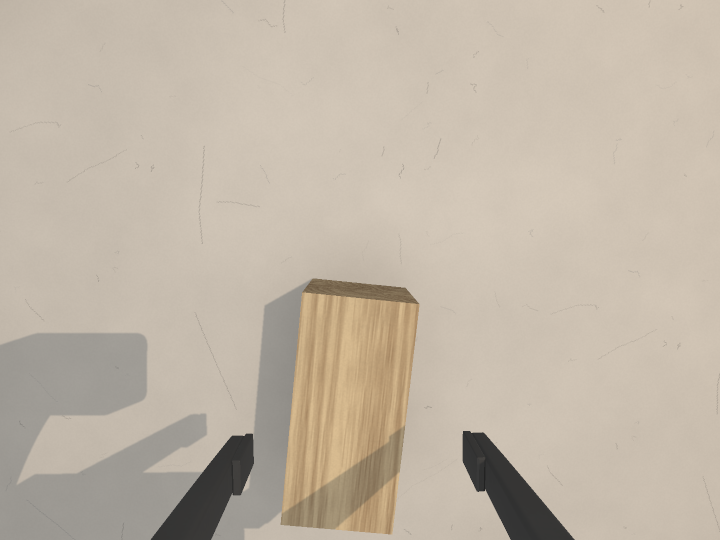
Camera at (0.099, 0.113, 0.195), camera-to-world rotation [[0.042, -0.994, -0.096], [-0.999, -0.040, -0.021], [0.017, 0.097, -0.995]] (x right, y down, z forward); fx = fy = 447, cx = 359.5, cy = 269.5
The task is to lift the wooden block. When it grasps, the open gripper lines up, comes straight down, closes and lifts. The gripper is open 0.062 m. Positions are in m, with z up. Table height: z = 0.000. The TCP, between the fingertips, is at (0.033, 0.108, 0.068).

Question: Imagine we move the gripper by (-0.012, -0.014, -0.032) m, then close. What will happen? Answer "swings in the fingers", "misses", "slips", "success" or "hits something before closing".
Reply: hits something before closing

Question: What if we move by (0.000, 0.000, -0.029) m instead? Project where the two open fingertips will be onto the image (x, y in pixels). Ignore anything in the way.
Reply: (271, 407) and (442, 405)

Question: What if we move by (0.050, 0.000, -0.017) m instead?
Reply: (268, 274) and (459, 272)

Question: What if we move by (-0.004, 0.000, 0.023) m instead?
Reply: (233, 509) and (483, 505)

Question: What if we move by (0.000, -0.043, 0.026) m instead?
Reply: (407, 506) and (661, 502)
